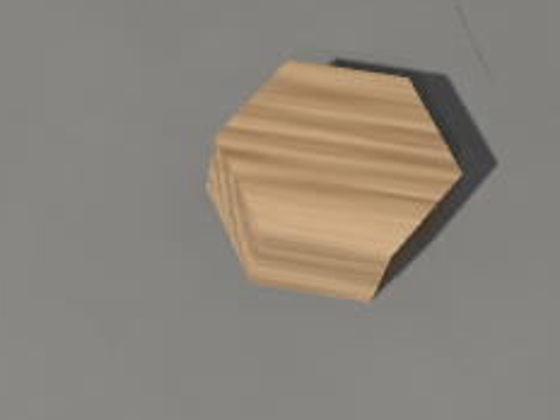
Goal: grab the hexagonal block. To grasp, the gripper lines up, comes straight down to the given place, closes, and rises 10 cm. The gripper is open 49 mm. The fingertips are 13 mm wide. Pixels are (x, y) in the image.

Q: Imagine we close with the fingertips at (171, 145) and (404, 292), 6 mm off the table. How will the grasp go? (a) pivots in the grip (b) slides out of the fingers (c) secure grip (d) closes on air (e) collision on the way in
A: c
